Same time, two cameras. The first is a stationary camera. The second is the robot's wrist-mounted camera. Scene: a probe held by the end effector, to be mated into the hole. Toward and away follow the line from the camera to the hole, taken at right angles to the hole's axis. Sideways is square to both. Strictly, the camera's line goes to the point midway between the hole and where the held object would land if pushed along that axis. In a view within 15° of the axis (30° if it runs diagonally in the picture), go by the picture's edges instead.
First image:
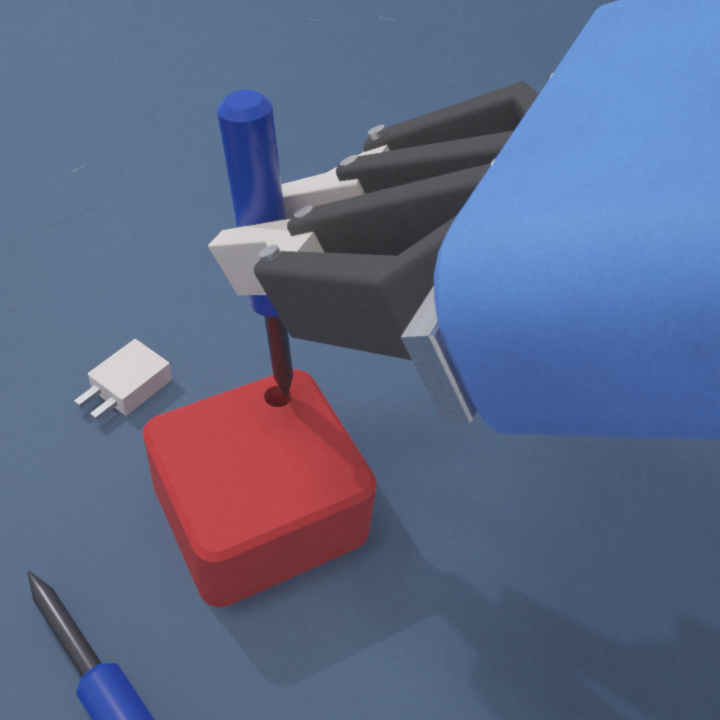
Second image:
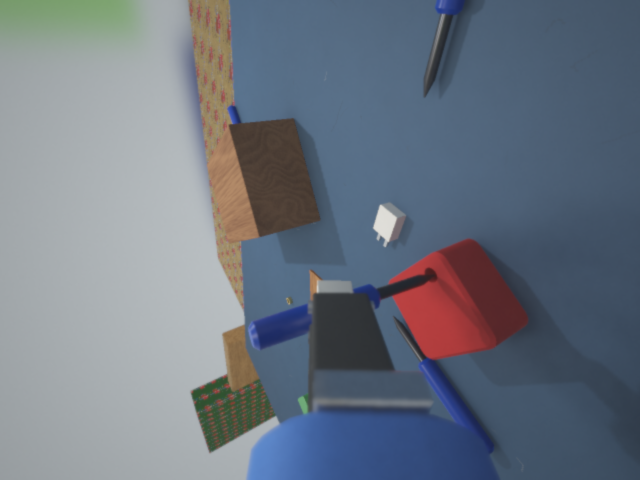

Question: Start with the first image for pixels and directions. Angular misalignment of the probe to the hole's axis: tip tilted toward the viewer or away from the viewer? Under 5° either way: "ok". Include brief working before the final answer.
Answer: Tip at x=286, y=395
50 mm back along its center line: x=268, y=270
If it were straight, that would be at x=288, y=275
The difference has a component of 5.7 px away from the viewer
At about 2.62 px/mm, that's 5.7 / 2.62 = 2.2 mm
Its tail end leans asin(2.2 / 50) = 3° that way, so its tip points toward the viewer
=> ok
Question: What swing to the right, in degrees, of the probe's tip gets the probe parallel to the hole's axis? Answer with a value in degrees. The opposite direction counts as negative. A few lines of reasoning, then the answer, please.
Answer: Tip at x=286, y=395
50 mm back along its center line: x=268, y=270
If it were straight, that would be at x=288, y=275
The difference has a component of 20.0 px to the left
At about 3.85 px/mm, that's 20.0 / 3.85 = 5.2 mm
Its tail end leans asin(5.2 / 50) = 6° that way, so its tip points to the right
=> -6
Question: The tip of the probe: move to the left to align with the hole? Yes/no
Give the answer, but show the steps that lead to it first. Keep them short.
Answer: Tip at x=286, y=395, hole at x=278, y=396
Gap along the axis ≈ 0.2 mm
Pushed straight in, it lands at x=286, y=395
Its miss has a component of 8.4 px to the right
Scale that way ≈ 3.29 px/mm
Offset = 8.4 / 3.29 = 2.6 mm
=> Yes
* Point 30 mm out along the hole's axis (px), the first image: x=278, y=328
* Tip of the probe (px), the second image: x=434, y=275
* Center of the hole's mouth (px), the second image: x=430, y=275
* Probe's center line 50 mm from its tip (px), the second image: x=352, y=302
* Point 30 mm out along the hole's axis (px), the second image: x=389, y=294
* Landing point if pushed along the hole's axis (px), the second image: x=434, y=275
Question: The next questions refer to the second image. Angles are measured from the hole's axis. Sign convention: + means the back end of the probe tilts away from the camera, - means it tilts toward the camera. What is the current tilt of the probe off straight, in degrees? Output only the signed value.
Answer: +5
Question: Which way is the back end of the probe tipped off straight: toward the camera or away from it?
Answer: The back end is tipped away from the camera.
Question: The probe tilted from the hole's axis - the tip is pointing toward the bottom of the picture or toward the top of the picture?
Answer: Down
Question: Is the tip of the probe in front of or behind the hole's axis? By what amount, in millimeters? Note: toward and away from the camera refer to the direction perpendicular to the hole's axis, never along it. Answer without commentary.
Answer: In front, 2.4 mm
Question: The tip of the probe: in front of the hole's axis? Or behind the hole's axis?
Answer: In front
